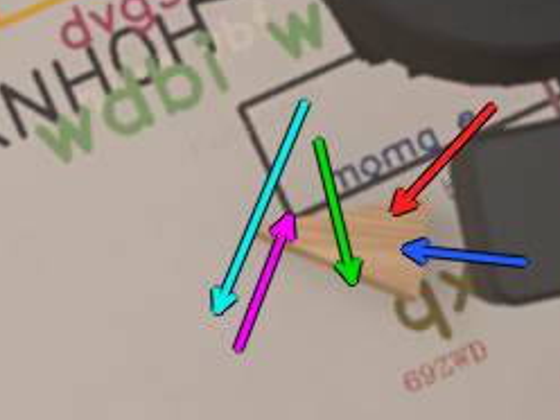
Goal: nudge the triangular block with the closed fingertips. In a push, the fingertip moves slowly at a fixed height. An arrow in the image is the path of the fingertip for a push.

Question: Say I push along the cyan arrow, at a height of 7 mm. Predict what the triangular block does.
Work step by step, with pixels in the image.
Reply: The push goes from (304, 103) to (217, 310).
In the image, it goes mostly down.
The center of mass is at (363, 244).
The push's line passes left of the center of mass.
Pushing down, left of the center of mass, turns it counterclockwise.
Answer: It slides, and turns counterclockwise by about 35° (seen from above).
